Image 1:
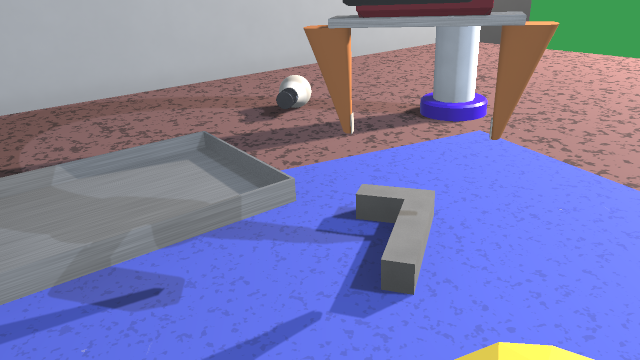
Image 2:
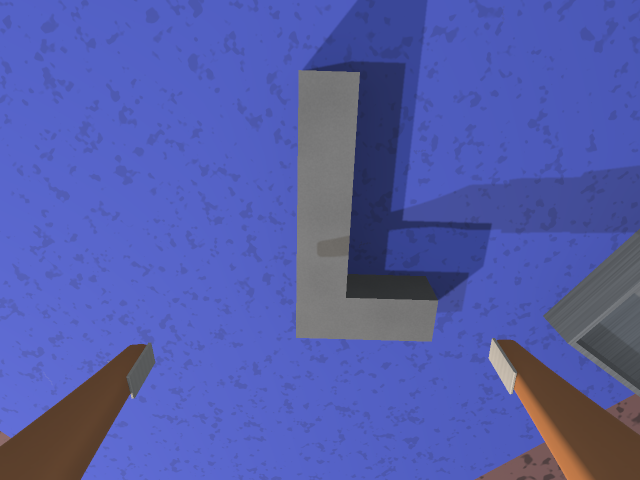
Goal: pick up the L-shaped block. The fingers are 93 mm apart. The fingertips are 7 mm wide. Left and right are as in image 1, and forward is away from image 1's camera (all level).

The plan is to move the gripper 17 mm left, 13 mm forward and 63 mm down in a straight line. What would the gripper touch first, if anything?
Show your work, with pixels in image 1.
Path of the gripper's tip: (418, 135) to (389, 209)
Height above the table: 81 mm to 17 mm
Nothing is in the way.
Answer: Nothing
